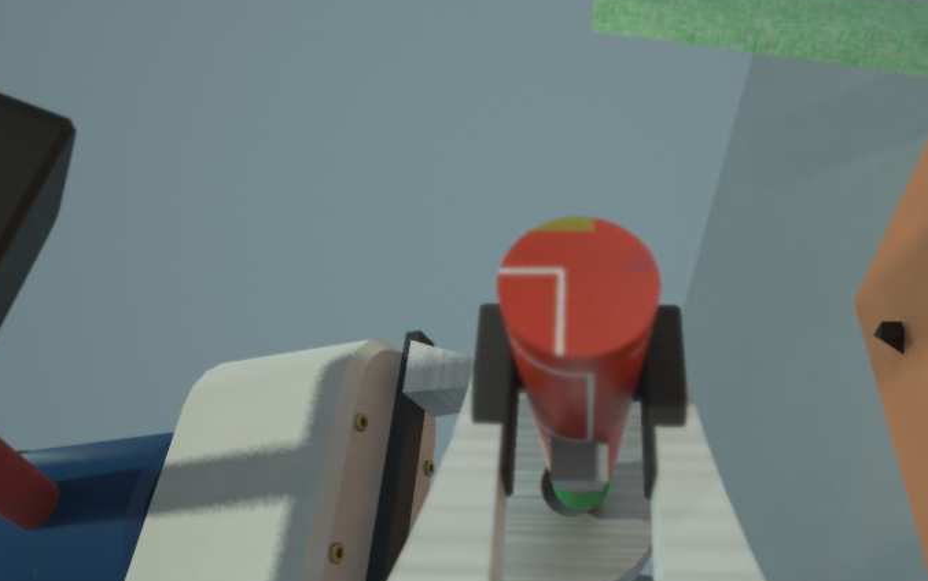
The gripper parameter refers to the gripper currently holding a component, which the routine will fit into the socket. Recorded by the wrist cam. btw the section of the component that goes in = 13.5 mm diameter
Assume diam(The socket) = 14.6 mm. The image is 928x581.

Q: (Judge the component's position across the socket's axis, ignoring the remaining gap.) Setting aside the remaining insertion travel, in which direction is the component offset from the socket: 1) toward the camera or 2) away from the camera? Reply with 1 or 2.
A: 1

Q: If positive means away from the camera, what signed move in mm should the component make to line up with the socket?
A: +1.8 mm

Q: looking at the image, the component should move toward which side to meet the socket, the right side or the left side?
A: the left side

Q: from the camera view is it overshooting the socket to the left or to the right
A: to the right

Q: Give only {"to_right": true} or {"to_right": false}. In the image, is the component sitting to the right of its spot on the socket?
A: {"to_right": true}
